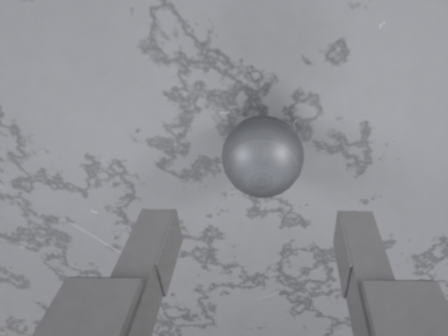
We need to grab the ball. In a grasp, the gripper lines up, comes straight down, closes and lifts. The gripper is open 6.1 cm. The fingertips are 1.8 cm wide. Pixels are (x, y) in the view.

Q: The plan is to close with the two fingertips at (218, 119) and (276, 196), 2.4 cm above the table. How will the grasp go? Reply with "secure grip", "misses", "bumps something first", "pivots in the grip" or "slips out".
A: secure grip
